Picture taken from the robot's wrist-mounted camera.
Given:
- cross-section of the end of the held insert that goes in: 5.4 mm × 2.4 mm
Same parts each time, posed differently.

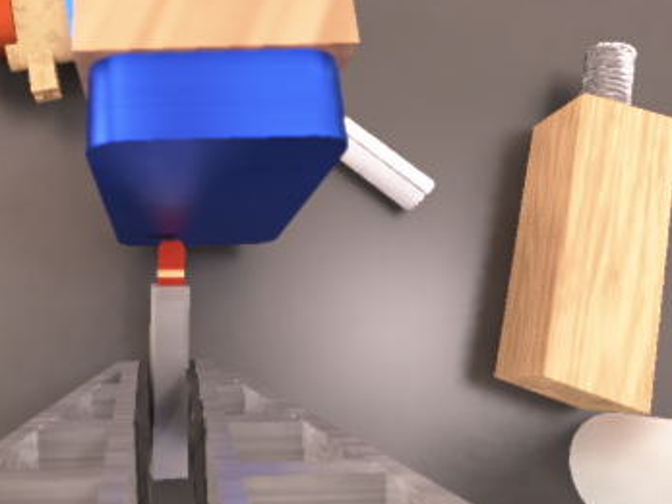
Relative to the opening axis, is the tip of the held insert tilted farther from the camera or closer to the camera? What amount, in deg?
18 deg closer
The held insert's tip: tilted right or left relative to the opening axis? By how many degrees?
2 deg right
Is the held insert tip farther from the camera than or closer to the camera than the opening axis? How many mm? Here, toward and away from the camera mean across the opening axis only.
2 mm farther
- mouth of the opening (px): (161, 236)
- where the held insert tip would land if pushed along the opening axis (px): (170, 238)
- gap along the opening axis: 0 mm

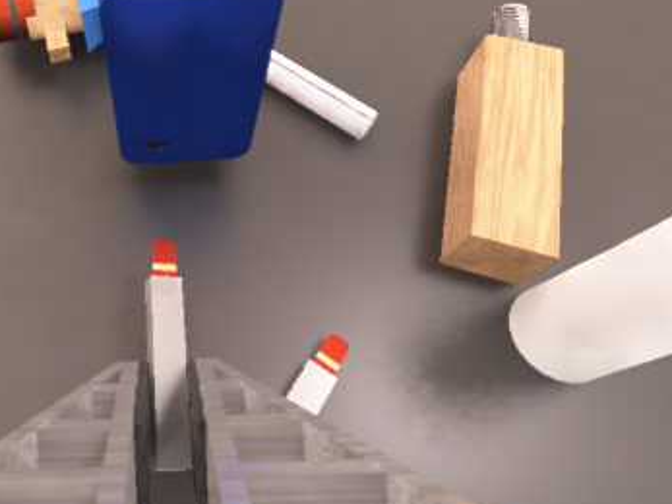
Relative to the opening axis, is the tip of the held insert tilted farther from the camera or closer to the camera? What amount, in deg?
0 deg
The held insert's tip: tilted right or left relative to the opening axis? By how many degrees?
1 deg right
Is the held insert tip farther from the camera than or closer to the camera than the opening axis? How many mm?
1 mm farther
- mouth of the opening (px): (156, 145)
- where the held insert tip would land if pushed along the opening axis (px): (156, 147)
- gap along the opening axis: 25 mm

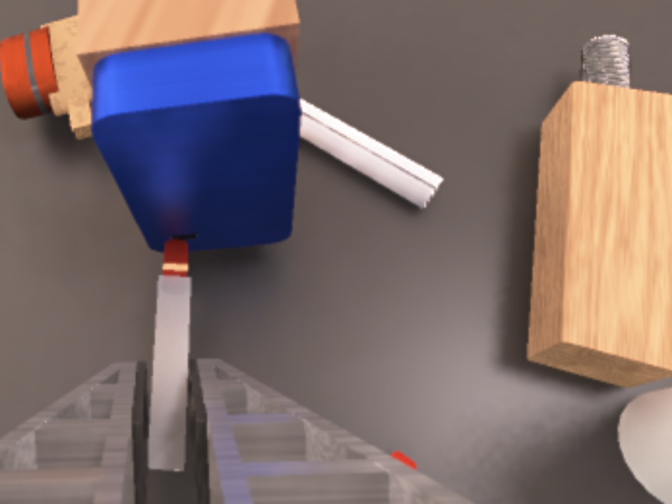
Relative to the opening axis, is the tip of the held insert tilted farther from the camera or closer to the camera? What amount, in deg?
1 deg closer
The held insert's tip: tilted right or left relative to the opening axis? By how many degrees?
6 deg right
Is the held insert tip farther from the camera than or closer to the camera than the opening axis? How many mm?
1 mm farther
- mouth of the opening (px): (185, 237)
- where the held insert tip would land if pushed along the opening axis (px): (176, 239)
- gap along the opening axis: 0 mm

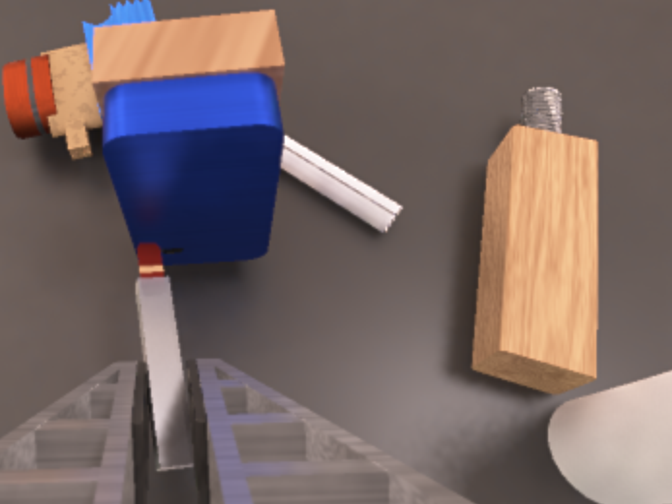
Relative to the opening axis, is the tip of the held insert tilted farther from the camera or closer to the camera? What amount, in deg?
1 deg farther
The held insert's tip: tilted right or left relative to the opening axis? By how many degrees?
6 deg left
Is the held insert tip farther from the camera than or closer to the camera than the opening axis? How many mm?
11 mm closer
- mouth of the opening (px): (172, 251)
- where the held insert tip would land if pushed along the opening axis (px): (146, 234)
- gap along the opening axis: 3 mm

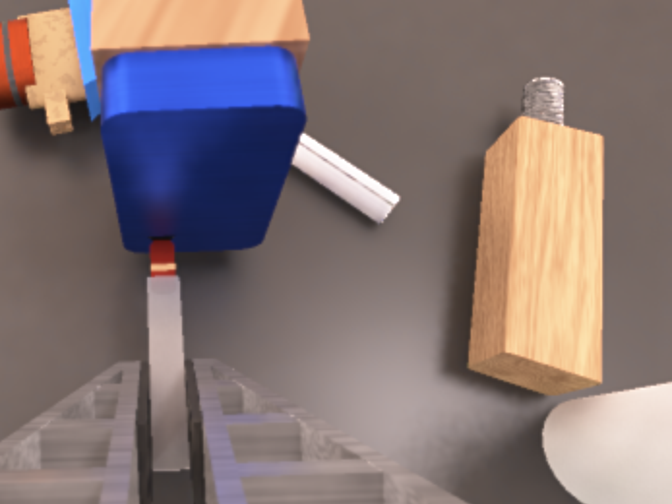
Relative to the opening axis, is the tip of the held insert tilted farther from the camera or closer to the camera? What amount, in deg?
0 deg
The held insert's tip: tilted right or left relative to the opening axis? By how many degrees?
0 deg
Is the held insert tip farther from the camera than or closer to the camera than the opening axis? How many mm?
0 mm
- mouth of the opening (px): (161, 238)
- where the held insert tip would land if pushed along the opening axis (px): (161, 238)
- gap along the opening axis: 1 mm

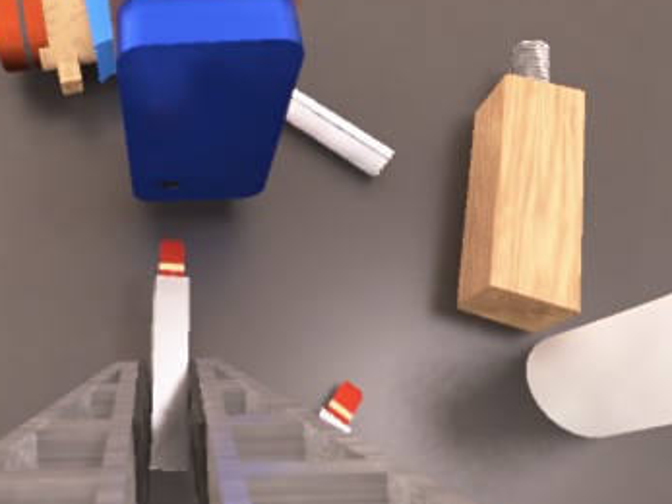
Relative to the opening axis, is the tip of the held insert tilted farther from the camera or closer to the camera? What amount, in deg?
0 deg
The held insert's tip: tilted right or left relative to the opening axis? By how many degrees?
4 deg right
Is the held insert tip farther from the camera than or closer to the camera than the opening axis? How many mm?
2 mm closer
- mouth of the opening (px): (169, 185)
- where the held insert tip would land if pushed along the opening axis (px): (168, 181)
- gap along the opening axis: 16 mm

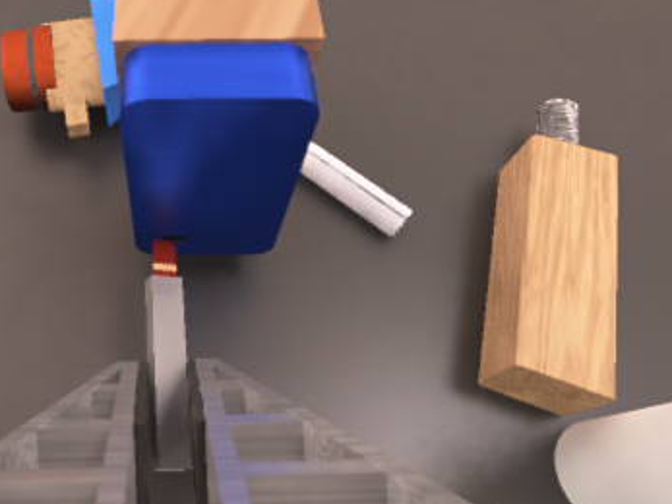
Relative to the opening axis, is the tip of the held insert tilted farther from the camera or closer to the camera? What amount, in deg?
3 deg closer
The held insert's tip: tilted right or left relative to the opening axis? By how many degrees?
3 deg left
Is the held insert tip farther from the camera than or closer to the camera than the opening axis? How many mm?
2 mm closer
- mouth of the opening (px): (173, 238)
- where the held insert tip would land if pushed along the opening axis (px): (161, 235)
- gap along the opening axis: 1 mm

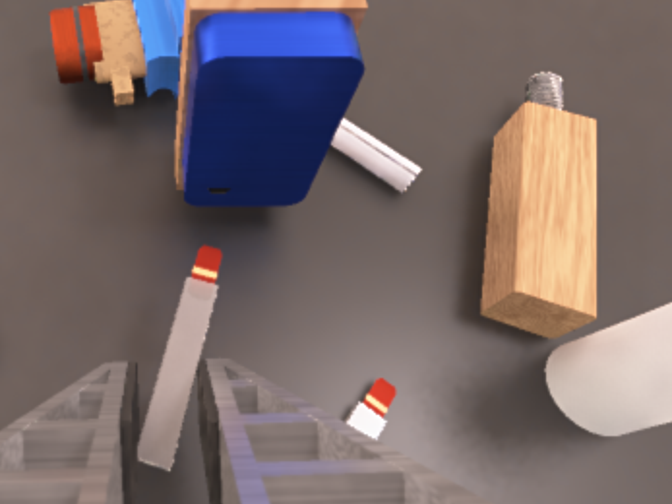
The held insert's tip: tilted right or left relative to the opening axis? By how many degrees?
17 deg right
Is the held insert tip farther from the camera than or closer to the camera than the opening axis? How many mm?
11 mm closer
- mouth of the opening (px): (219, 190)
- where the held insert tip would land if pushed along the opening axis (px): (206, 169)
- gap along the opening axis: 21 mm
